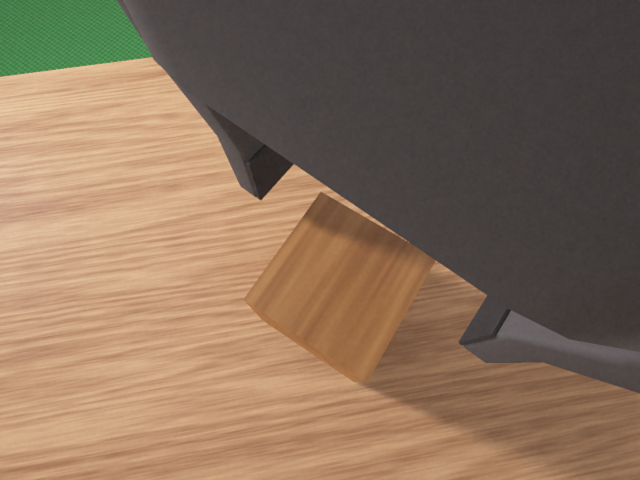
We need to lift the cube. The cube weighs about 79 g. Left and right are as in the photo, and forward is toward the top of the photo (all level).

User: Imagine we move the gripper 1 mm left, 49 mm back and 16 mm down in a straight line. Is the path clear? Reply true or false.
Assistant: false
